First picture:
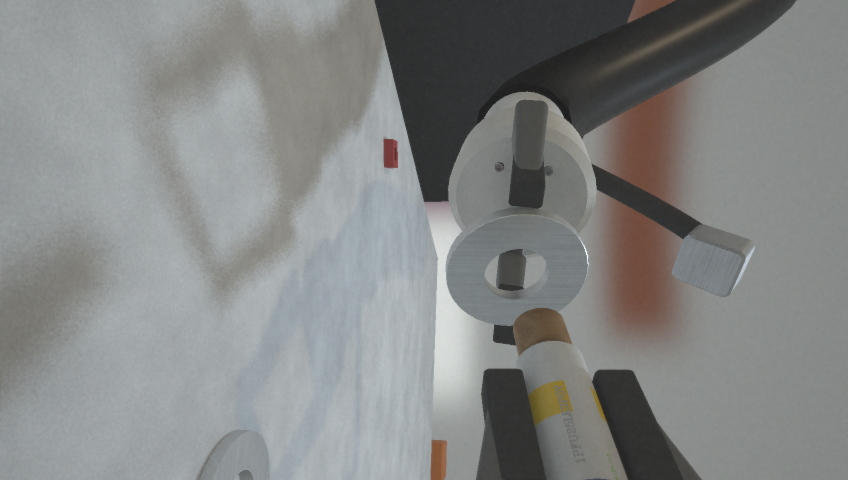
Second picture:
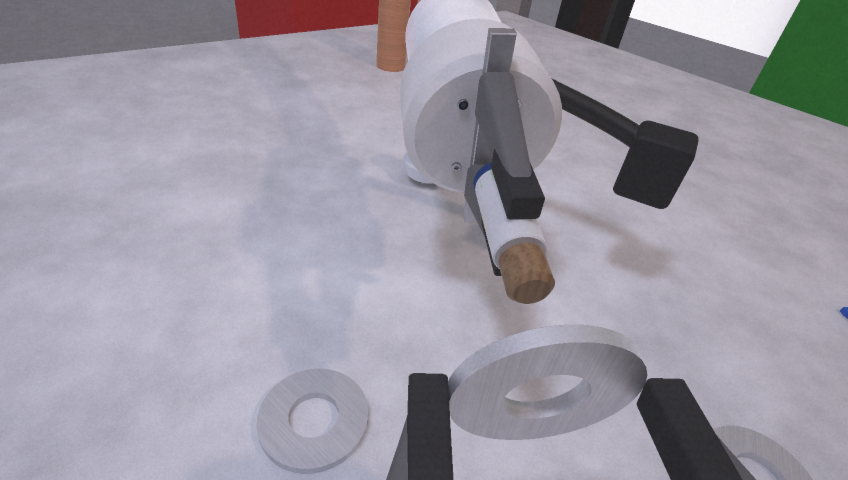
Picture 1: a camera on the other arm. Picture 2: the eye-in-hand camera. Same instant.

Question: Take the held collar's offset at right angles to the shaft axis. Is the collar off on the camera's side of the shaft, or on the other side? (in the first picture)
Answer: the other side

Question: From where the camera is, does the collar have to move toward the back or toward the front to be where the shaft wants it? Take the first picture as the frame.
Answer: front

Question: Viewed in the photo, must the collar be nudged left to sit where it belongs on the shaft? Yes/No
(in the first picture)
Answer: No
